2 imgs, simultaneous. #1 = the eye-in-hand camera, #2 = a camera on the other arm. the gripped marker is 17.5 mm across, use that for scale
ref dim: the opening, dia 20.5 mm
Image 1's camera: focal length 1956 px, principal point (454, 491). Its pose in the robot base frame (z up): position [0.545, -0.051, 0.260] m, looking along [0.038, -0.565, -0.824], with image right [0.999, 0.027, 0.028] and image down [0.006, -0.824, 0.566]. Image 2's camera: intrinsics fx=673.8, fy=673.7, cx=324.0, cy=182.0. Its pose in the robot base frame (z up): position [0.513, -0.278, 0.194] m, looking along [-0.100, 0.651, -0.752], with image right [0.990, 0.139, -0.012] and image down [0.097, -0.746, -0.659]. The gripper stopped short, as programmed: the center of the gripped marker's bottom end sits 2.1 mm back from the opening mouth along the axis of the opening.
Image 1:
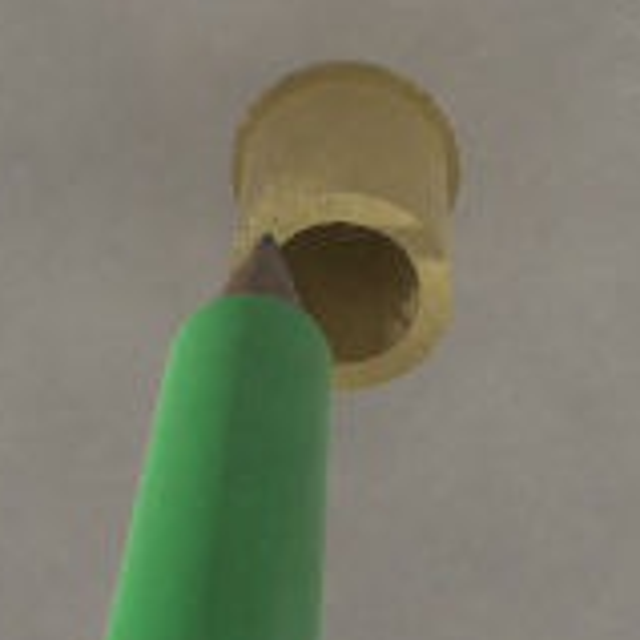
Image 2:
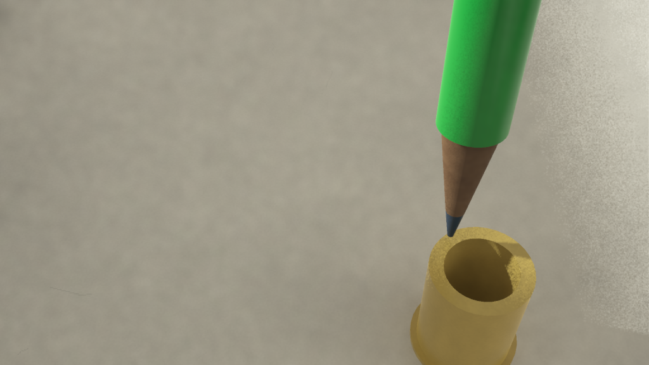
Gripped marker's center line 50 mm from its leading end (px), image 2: (480, 84)

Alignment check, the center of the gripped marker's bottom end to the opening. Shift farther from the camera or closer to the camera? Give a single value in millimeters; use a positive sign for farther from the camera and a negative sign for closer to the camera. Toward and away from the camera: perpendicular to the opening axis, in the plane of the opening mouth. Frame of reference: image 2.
-7
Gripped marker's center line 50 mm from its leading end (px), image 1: (244, 416)
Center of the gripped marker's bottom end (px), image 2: (450, 234)

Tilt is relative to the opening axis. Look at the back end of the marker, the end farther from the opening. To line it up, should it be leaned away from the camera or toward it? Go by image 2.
Toward it
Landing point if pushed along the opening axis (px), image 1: (269, 231)
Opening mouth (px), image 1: (340, 294)
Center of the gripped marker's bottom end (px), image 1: (268, 239)

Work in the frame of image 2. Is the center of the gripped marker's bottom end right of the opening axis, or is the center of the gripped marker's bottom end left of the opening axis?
Left
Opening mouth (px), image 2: (481, 269)
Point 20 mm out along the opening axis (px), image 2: (495, 223)
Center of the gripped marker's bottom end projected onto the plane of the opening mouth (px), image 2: (449, 239)

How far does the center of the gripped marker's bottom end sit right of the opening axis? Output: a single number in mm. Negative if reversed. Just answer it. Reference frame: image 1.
-10

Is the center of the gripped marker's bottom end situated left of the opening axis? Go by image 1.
Yes
